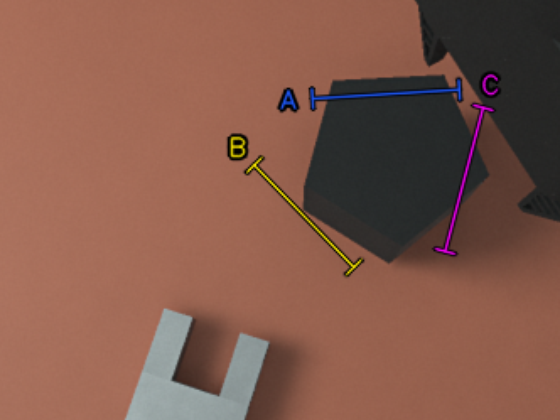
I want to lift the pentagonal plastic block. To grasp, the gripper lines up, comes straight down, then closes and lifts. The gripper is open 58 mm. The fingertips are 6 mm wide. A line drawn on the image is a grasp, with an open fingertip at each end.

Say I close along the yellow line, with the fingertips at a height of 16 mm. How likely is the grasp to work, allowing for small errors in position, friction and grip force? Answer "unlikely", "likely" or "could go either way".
unlikely
